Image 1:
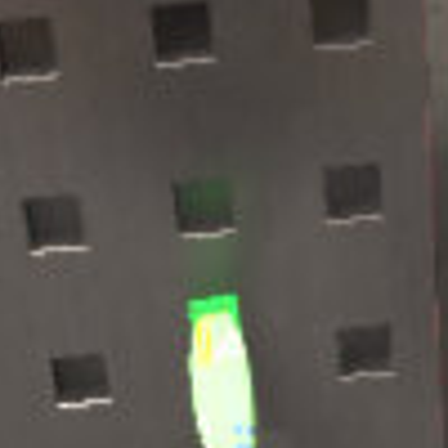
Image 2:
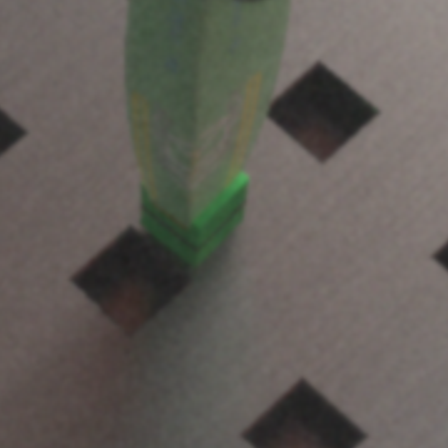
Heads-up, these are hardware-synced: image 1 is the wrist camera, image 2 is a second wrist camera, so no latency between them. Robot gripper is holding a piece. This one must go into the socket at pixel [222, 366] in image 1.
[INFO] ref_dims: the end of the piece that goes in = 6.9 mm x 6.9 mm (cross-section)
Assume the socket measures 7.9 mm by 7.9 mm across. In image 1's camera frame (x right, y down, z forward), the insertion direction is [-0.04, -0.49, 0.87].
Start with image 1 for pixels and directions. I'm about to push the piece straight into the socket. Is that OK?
Not yet. Swing the piece's back end 2 deg left, pivoting on its tip. Turn it 4 deg clockwise, as seen from its back end. Move the piece 1 mm right and 8 mm farther from the camera. Then guide it straight in.
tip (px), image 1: [216, 318]
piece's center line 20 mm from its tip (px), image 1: [222, 373]
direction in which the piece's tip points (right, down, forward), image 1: [-0.08, -0.48, 0.87]
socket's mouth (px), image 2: [130, 280]
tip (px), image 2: [191, 223]
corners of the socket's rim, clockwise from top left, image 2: [70, 280], [130, 227], [190, 280], [129, 334]
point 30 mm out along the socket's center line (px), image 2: [123, 110]
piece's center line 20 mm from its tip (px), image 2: [200, 116]
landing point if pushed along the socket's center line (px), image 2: [191, 224]
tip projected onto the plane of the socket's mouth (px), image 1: [216, 317]

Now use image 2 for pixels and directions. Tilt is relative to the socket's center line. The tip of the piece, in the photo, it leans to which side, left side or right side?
left

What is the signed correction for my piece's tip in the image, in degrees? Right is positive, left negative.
2°
